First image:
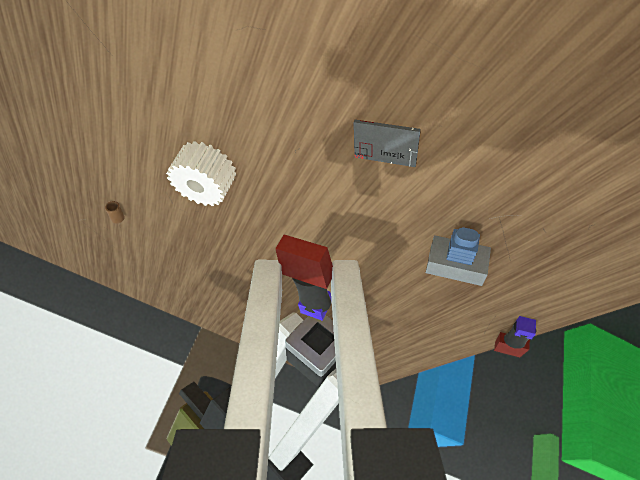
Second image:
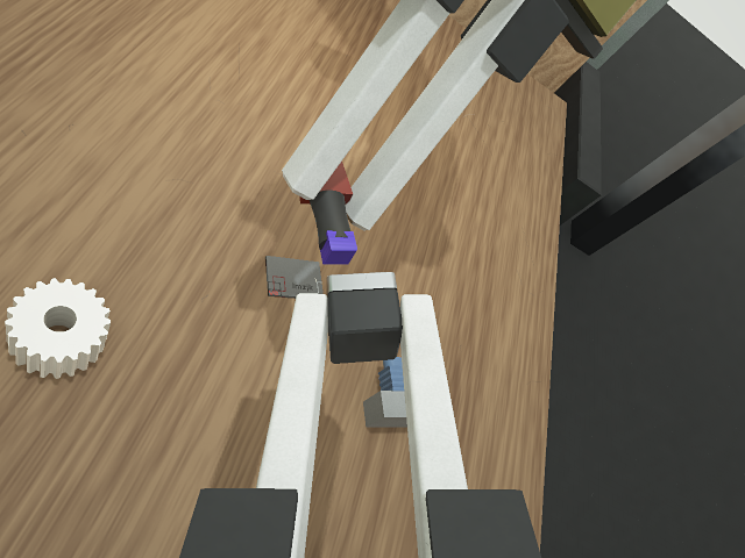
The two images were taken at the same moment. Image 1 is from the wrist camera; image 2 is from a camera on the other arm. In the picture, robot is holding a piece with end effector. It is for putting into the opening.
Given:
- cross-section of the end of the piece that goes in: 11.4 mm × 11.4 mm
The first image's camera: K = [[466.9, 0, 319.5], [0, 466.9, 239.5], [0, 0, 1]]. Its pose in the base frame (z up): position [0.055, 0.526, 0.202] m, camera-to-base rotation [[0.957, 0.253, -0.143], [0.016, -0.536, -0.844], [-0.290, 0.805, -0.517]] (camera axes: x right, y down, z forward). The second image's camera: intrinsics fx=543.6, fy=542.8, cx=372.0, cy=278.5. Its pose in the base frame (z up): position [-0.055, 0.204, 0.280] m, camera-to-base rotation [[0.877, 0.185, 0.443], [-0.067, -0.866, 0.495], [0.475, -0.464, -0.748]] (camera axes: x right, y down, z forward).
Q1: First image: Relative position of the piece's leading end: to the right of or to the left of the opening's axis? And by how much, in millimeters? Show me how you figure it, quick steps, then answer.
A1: Leading end at x=316, y=307, opening at x=318, y=338
Gap along the axis ≈ 19.2 mm
Pushed straight in, it lands at x=316, y=325
Its miss has a component of 3.5 px to the left
Scale that way ≈ 1.99 px/mm
Offset = 3.5 / 1.99 = 1.8 mm
Final answer: 1.8 mm left
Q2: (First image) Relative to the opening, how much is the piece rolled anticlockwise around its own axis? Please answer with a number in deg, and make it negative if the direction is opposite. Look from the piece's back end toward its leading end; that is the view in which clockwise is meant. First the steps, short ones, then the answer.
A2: Across its leading end, its midline runs from x=306, y=303 to x=327, y=310
Matched to the opening, that would run from x=308, y=301 to x=325, y=313
So it's rolled about 16° anticlockwise
Final answer: +16
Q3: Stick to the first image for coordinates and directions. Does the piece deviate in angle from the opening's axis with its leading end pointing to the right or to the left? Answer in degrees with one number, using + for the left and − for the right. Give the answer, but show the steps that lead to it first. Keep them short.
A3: Leading end at x=316, y=307
30 mm back along its center line: x=307, y=273
If it were straight, that would be at x=318, y=273
The difference has a component of 10.4 px to the left
At about 2.36 px/mm, that's 10.4 / 2.36 = 4.4 mm
Its back end leans asin(4.4 / 30) = 8° that way, so its leading end points to the right
Final answer: -8
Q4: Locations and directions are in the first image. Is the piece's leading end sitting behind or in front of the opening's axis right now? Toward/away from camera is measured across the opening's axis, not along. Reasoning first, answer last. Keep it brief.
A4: The first image: leading end at x=316, y=307, opening at x=318, y=338
The second image: leading end at x=340, y=257, opening at x=359, y=291
Let g be the gap along the axis, d the offset away from the first image's camera, and s the offset to the right in the first image
s ≈ -1.8 mm
In the first image it looks 14.3 mm out along the axis: 0.42 g + 0.91 d + 0.01 s = 14.3
In the second image it looks 14.4 mm out along the axis: 0.85 g - 0.37 d - 0.37 s = 14.4
Solving: g = 19.2 mm, d = 6.9 mm
Final answer: Behind
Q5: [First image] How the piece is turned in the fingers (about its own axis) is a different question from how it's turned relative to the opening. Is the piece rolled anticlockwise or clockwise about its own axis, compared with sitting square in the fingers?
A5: Clockwise
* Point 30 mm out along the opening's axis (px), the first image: x=320, y=309
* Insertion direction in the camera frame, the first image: [-0.03, 0.60, 0.80]
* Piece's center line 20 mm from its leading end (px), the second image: x=331, y=217
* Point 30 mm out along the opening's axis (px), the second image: x=352, y=229
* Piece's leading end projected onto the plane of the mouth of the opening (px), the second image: x=344, y=297
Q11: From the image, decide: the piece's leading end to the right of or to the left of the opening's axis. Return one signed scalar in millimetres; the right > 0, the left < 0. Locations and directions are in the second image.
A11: -6.0
